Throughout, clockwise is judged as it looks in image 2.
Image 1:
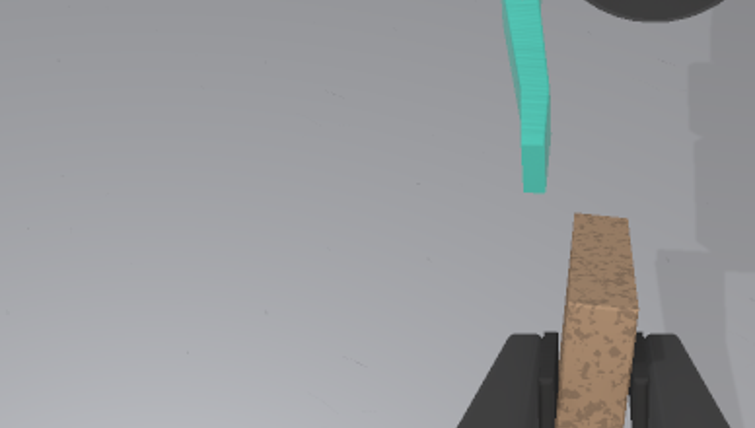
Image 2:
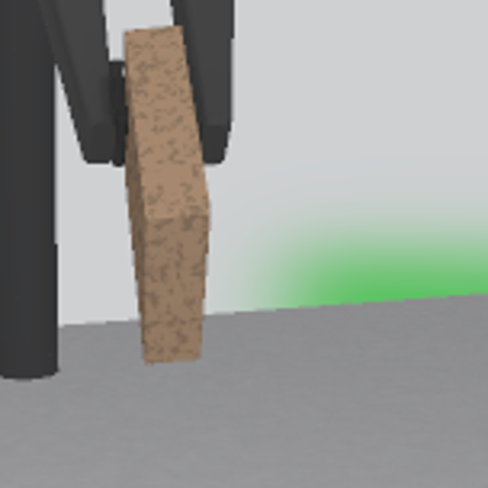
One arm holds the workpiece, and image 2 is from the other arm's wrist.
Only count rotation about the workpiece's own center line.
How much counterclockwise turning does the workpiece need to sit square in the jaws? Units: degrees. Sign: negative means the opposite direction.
-6
